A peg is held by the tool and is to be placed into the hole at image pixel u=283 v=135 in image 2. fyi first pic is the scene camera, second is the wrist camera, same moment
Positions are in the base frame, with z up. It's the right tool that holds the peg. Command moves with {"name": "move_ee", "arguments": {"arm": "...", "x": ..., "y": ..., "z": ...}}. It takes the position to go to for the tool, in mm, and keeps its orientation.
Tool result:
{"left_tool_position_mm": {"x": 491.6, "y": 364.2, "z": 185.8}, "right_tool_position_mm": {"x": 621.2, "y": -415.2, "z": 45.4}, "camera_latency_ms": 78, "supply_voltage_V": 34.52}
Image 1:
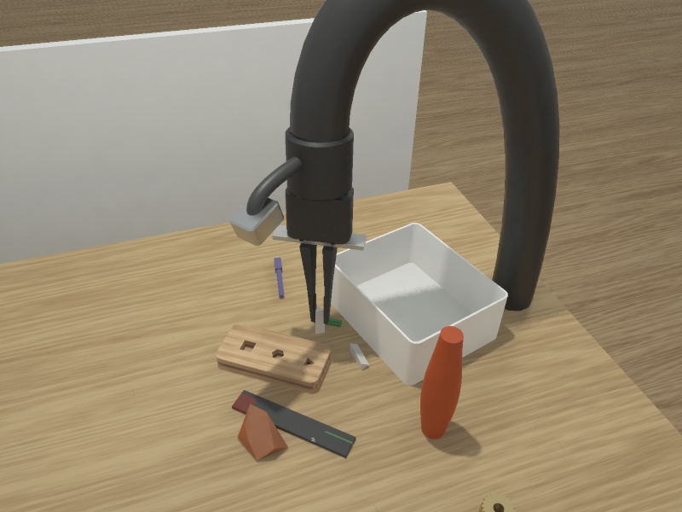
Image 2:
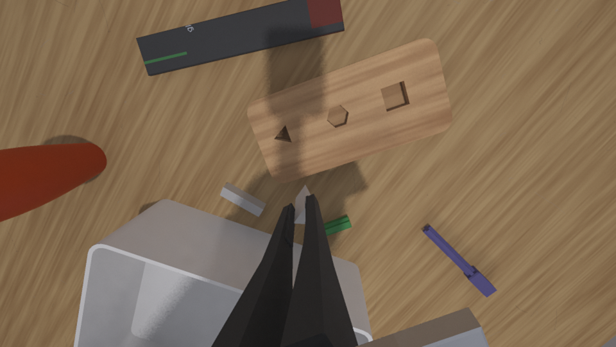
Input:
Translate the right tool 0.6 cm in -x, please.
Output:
{"name": "move_ee", "arguments": {"arm": "right", "x": 615.2, "y": -415.2, "z": 45.4}}
